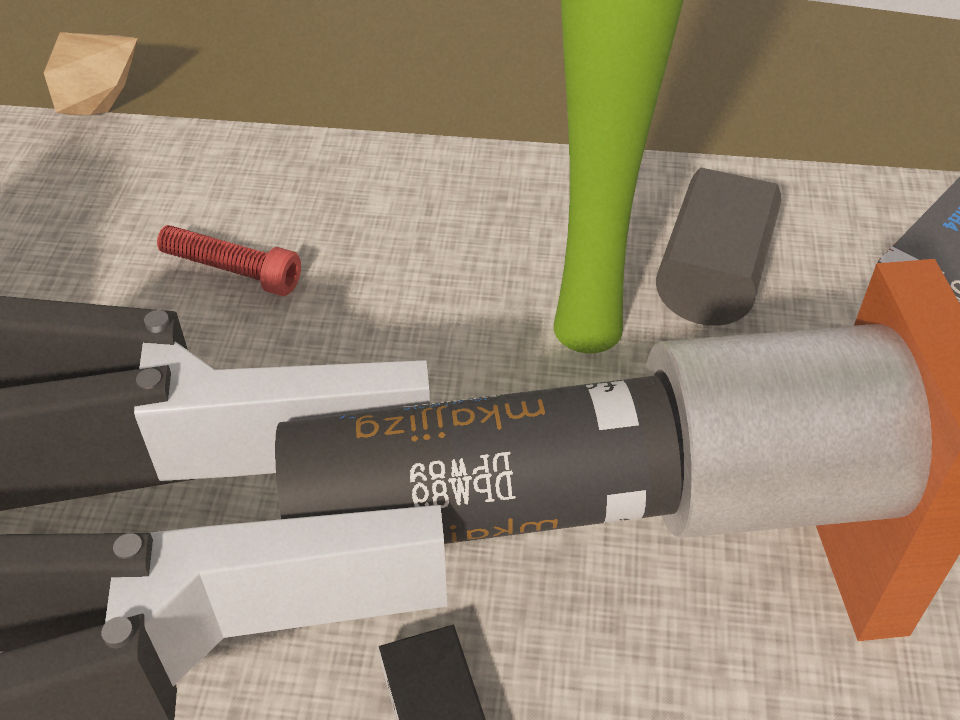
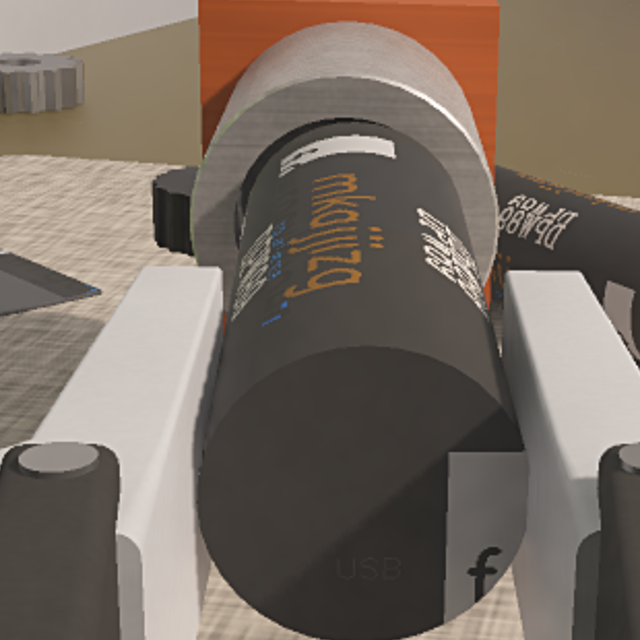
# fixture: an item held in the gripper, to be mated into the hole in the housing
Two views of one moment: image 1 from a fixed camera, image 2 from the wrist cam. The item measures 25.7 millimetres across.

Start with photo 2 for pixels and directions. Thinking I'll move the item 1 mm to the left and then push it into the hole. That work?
Not yet. Swing the item's back end 2° toward the viewer, pivoting on its tip. Then make that move, and slide it straight in.
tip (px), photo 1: (663,444)
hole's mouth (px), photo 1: (665,439)
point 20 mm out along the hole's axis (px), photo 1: (558,448)
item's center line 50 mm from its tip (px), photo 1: (394,478)
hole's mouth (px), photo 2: (345,226)
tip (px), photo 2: (355,228)
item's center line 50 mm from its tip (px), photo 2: (362,399)
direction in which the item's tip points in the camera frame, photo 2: [-0.12, -0.36, 0.93]
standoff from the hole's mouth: 1 mm
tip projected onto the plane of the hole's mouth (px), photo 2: (355,227)
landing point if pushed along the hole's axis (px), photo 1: (666,444)
